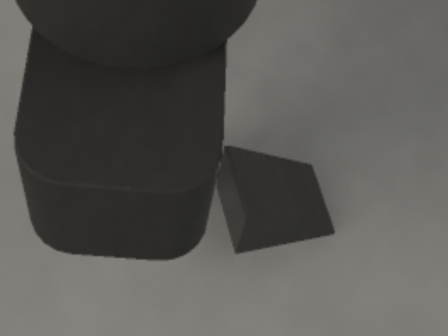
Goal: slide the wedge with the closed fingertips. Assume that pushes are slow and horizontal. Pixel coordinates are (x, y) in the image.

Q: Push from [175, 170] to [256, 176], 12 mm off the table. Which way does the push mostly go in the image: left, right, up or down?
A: right

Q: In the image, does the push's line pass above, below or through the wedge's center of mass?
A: Above it

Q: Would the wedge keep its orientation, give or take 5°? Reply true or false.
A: false
